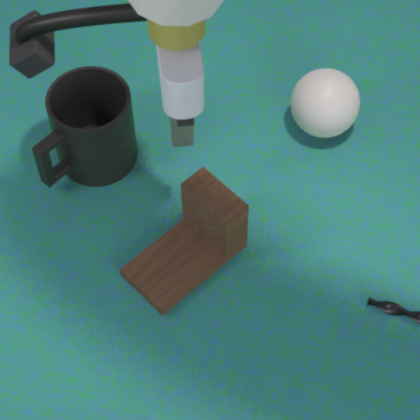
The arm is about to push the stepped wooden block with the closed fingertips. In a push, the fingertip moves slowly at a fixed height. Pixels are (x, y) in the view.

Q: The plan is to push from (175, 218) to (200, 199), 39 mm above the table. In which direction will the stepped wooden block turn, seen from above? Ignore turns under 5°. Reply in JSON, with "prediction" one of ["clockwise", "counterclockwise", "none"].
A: {"prediction": "clockwise"}
